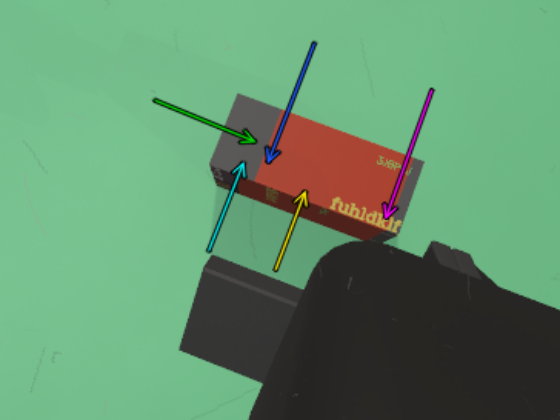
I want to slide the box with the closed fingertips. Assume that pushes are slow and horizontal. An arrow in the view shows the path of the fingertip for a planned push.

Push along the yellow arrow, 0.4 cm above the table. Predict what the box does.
It slides along with almost no turn.
